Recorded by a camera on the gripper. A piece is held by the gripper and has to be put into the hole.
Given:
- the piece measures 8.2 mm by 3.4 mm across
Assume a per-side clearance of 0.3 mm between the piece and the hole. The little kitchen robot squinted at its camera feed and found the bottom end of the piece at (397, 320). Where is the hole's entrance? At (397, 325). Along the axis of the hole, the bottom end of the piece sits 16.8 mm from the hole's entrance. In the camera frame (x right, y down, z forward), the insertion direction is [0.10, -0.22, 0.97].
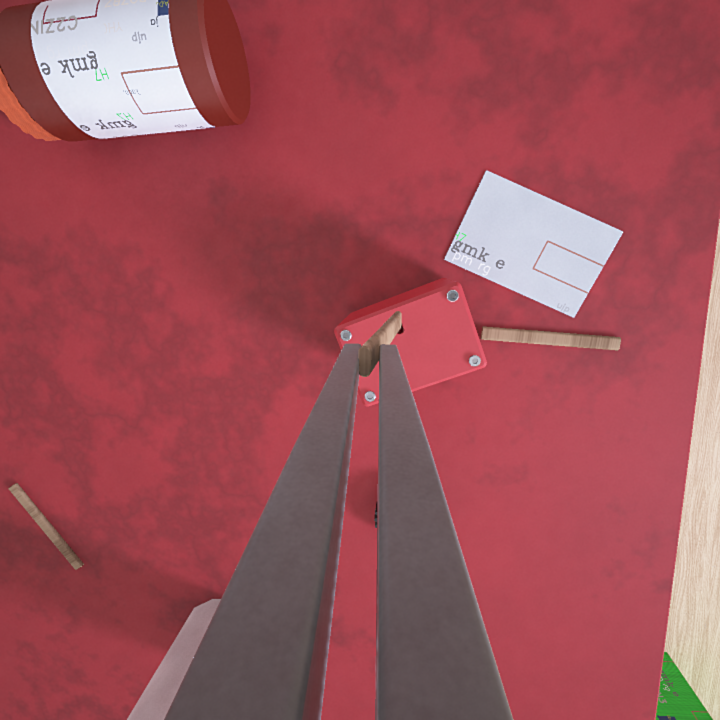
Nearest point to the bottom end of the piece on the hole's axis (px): (397, 330)
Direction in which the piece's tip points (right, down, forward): [0.19, -0.22, 0.96]

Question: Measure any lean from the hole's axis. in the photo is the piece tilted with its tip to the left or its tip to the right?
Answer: right
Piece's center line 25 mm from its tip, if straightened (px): (397, 328)
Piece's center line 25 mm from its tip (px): (391, 328)

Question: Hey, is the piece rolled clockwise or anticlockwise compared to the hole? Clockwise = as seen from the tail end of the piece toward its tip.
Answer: Clockwise

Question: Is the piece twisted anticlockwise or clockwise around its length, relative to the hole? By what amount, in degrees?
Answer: 22 degrees clockwise
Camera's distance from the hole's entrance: 20.3 cm
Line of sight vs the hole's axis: 8 degrees

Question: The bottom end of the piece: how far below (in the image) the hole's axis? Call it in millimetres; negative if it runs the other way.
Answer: -4.8

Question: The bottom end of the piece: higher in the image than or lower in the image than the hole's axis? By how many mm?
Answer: 4.8 mm higher
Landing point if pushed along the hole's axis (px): (398, 315)
